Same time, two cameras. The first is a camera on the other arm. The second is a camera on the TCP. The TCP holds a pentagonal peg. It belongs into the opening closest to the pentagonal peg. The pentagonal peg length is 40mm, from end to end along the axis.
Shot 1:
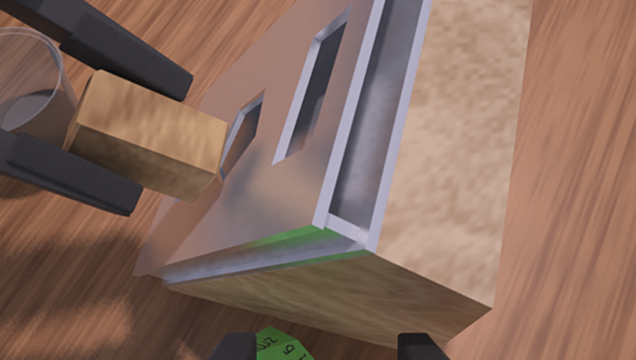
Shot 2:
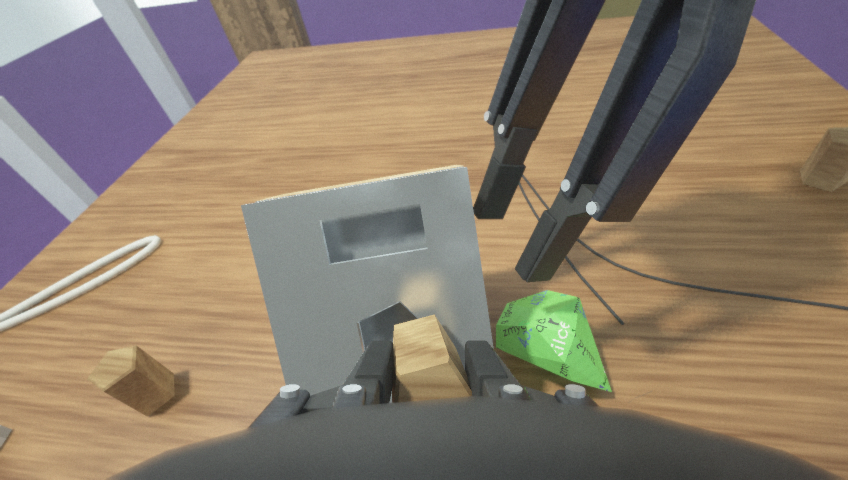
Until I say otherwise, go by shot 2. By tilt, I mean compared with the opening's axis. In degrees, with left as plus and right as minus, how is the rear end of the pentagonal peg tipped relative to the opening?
-5°
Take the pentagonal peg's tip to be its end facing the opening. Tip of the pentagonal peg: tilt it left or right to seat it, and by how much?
Right by 5°
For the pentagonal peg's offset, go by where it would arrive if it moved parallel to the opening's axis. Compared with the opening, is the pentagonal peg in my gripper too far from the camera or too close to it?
It's too close to the camera.
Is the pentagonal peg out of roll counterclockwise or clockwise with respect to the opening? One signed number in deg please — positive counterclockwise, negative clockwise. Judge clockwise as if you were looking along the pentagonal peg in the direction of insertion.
-14
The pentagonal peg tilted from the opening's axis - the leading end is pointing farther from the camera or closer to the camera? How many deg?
Farther, 3°
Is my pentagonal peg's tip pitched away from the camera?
Yes.
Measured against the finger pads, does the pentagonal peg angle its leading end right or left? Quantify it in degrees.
Left, 5°
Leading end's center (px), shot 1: [210, 160]
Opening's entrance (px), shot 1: [238, 136]
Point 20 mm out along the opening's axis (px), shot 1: [180, 106]
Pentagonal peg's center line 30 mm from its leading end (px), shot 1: [112, 124]
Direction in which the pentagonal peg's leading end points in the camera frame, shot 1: [0.82, 0.33, 0.47]
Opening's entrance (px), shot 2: [394, 339]
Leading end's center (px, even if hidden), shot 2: [420, 344]
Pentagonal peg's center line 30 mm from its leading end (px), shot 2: [428, 382]
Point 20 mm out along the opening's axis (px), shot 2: [390, 364]
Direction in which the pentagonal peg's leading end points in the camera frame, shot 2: [-0.09, -0.13, 0.99]
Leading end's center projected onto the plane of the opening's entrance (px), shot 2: [420, 338]
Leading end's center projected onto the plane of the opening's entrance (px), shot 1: [225, 167]
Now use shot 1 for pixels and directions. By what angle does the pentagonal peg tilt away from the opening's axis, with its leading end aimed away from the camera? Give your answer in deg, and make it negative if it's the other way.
4
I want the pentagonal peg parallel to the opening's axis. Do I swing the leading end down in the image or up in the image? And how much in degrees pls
Down, 4°
